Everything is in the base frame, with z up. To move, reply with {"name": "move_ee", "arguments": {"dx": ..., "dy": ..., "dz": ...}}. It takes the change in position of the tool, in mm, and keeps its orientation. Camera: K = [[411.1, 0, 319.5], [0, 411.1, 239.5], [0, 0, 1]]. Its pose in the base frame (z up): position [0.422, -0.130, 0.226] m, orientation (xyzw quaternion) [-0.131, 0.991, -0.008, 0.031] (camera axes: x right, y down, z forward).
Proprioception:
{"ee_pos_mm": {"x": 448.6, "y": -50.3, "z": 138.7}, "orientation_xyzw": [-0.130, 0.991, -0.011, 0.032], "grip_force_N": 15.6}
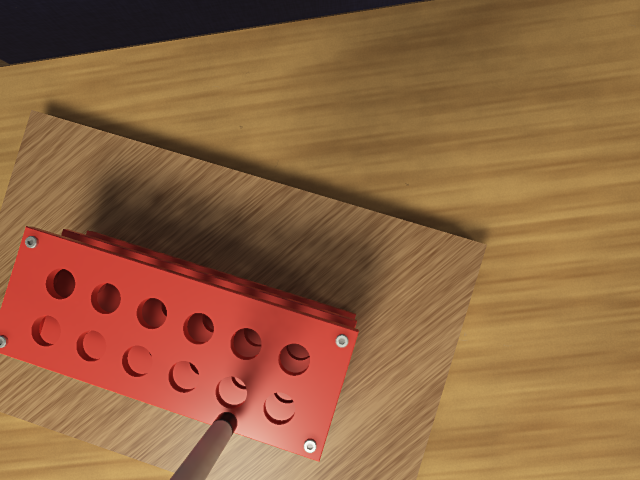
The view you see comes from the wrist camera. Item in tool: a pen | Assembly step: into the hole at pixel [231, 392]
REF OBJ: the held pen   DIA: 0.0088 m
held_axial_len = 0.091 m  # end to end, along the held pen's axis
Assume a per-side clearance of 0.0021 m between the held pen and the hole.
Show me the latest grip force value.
15.6 N

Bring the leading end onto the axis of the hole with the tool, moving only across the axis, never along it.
{"name": "move_ee", "arguments": {"dx": 2.5, "dy": -9.6, "dz": 0.0}}

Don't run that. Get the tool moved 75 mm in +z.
{"name": "move_ee", "arguments": {"dx": 0.0, "dy": 0.0, "dz": 75.0}}
